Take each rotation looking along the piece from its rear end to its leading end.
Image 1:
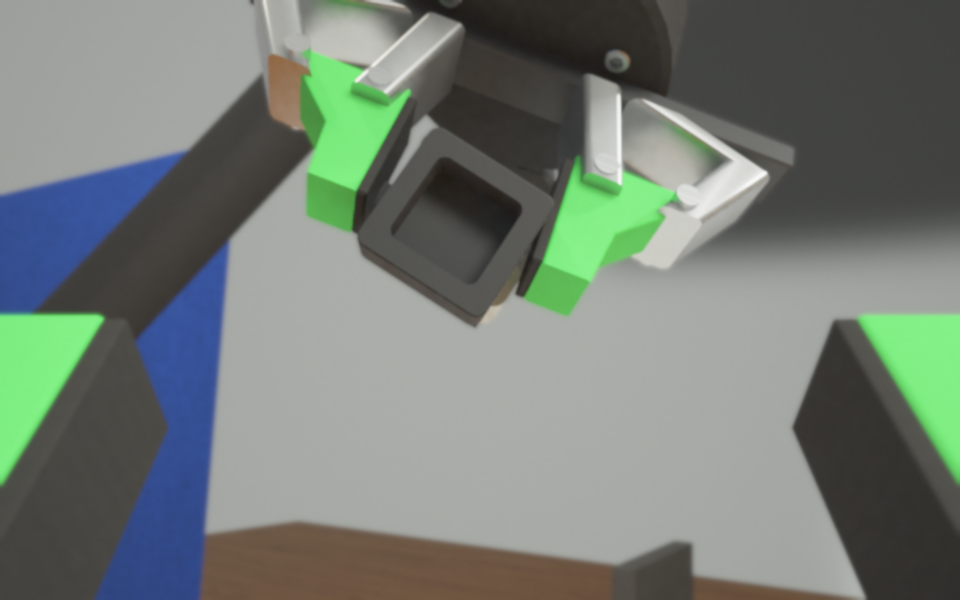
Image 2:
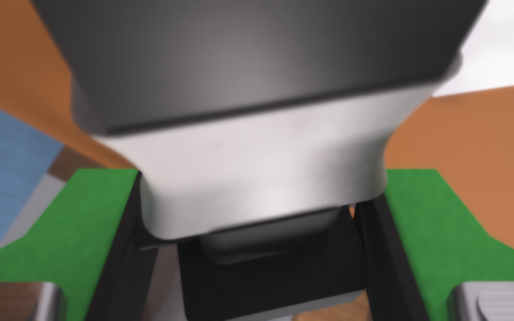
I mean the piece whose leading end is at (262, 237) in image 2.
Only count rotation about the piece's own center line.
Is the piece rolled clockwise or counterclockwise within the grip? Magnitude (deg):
Counterclockwise, 12 degrees
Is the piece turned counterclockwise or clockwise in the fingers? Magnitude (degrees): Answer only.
Counterclockwise, 12 degrees
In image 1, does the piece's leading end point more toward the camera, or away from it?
Toward
